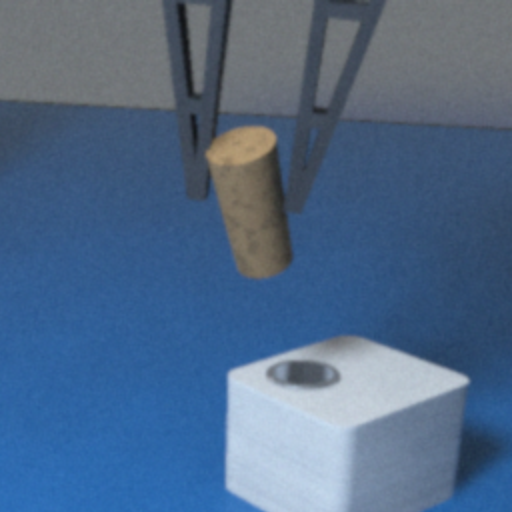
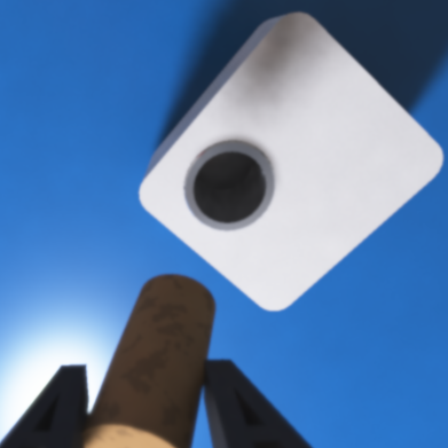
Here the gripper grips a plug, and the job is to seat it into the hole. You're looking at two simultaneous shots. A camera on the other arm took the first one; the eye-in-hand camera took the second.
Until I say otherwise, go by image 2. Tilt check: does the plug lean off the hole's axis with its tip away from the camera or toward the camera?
Toward

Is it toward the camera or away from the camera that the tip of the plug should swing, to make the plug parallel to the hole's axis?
Away

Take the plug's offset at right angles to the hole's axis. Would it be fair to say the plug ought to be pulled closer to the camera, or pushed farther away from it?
pulled

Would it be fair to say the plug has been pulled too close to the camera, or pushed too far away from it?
pushed

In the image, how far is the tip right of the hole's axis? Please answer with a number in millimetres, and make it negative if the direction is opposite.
-13

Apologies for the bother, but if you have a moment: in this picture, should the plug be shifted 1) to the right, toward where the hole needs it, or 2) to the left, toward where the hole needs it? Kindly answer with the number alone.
1

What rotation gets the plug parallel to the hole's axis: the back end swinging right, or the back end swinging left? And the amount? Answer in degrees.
Right, 11°
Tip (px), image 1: (264, 261)
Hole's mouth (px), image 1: (303, 372)
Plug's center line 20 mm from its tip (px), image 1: (251, 199)
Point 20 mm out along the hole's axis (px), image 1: (307, 309)
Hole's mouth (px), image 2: (229, 188)
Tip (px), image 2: (177, 303)
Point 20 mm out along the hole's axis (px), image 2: (234, 210)
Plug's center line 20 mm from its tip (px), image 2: (154, 380)
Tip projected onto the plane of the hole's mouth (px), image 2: (181, 242)
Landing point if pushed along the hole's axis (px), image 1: (259, 388)
